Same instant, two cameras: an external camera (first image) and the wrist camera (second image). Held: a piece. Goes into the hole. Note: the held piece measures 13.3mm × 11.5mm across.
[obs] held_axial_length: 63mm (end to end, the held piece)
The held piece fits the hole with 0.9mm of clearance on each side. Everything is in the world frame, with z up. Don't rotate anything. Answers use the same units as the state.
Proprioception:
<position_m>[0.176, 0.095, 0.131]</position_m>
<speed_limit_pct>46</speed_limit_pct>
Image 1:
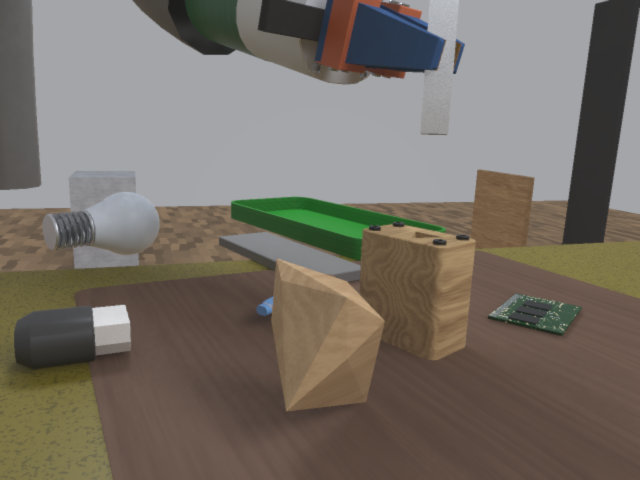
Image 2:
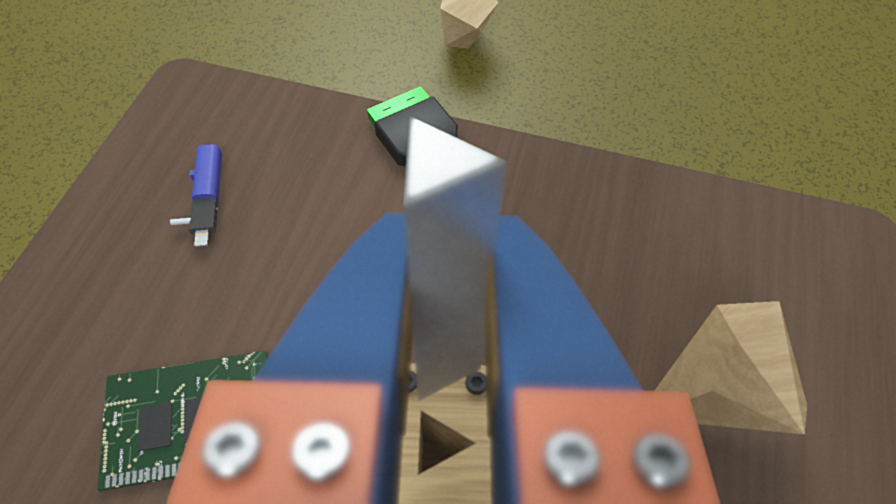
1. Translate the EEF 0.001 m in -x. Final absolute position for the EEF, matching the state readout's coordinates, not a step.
[0.175, 0.095, 0.131]
